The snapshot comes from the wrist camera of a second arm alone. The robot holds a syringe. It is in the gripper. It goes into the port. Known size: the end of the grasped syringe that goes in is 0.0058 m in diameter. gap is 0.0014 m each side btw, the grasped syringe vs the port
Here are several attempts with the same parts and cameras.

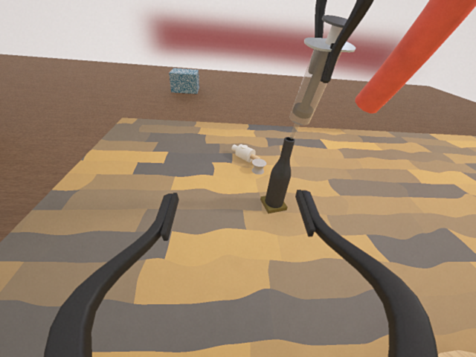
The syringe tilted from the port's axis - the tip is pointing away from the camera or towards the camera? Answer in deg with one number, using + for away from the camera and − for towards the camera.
11
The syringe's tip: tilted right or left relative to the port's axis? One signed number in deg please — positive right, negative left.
-7
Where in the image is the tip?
[291, 137]
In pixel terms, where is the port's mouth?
[289, 139]

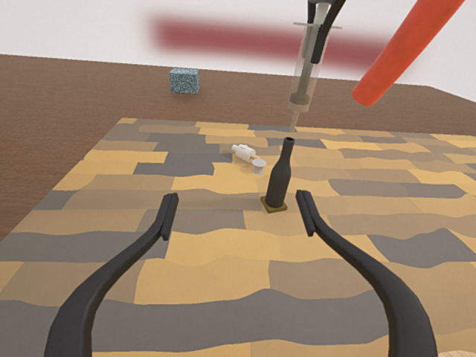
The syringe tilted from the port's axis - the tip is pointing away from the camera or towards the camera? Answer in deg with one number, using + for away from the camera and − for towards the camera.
0
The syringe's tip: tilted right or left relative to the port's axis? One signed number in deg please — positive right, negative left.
0
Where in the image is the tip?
[291, 131]
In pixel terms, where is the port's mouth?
[289, 139]

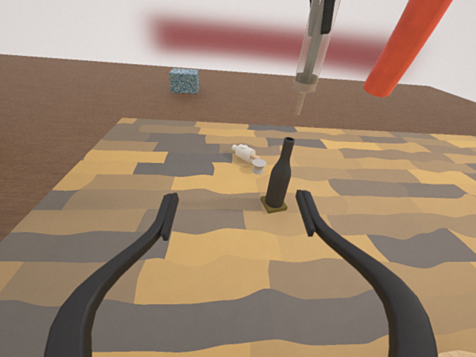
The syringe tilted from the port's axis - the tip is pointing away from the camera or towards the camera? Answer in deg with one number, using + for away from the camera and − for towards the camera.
0
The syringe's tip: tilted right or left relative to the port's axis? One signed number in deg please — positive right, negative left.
0
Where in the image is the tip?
[297, 114]
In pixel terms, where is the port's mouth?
[289, 139]

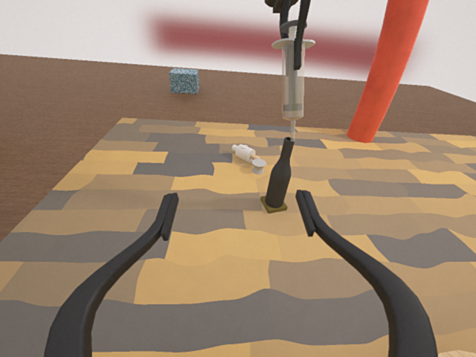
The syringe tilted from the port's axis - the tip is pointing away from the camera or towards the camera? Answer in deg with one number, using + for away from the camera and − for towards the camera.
-20
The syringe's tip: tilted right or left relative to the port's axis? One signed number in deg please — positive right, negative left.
14
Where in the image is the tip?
[292, 141]
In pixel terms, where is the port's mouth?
[289, 139]

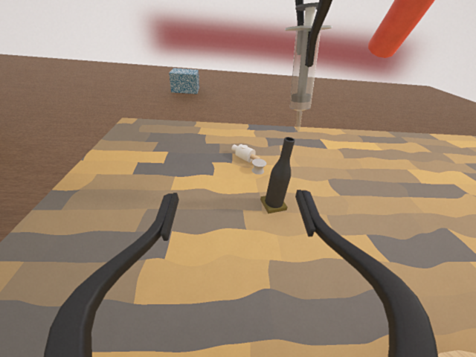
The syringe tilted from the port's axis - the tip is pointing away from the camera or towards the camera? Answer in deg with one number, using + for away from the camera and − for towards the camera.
-5
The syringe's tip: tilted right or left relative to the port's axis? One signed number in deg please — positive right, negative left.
9
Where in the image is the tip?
[297, 130]
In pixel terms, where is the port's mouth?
[289, 139]
